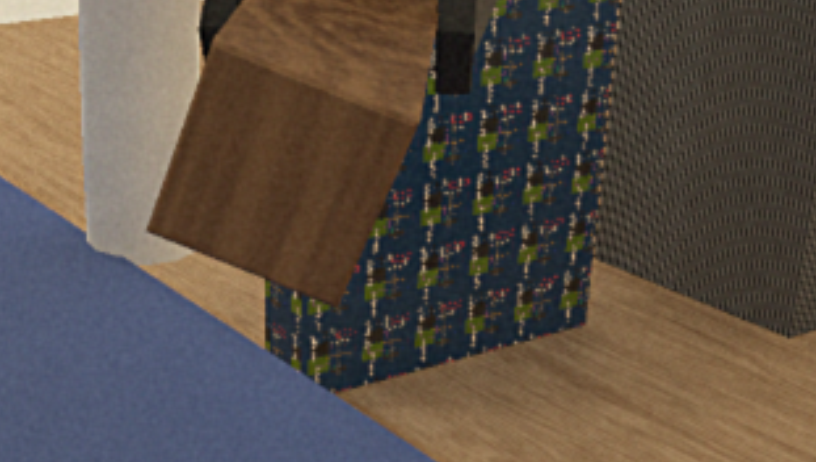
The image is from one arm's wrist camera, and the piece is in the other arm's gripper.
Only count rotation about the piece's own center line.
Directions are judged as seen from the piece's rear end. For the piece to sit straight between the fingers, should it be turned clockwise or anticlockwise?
Clockwise

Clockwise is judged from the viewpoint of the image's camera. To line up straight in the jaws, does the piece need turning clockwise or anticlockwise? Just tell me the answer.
Anticlockwise

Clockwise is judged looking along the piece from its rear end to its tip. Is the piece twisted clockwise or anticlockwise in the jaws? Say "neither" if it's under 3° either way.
Anticlockwise

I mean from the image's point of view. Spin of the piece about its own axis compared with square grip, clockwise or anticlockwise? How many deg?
21° clockwise
